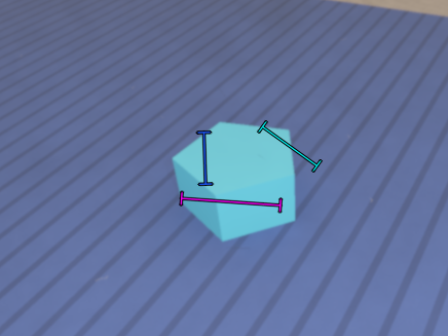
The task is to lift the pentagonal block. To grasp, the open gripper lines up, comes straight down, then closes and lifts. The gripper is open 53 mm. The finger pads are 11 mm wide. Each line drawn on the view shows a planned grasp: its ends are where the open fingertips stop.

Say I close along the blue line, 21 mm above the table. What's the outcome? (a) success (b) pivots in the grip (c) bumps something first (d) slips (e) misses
c
